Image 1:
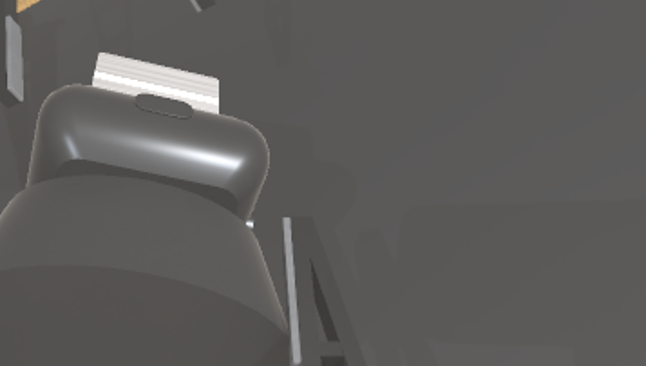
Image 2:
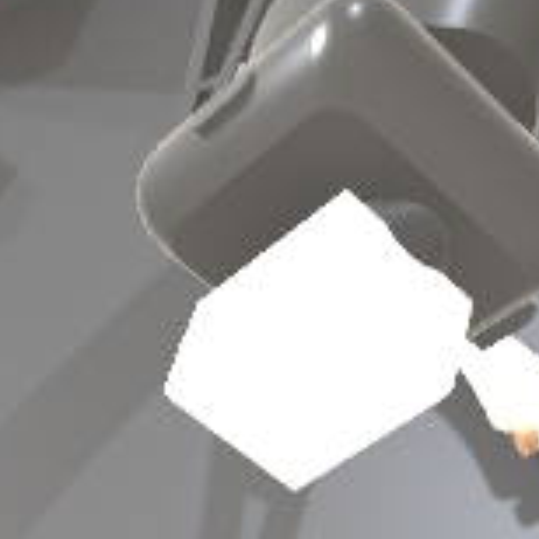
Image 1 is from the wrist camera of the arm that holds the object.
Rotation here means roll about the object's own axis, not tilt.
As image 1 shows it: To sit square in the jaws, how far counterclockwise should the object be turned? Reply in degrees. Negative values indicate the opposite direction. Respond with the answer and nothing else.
15.4

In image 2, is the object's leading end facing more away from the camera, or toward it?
Toward
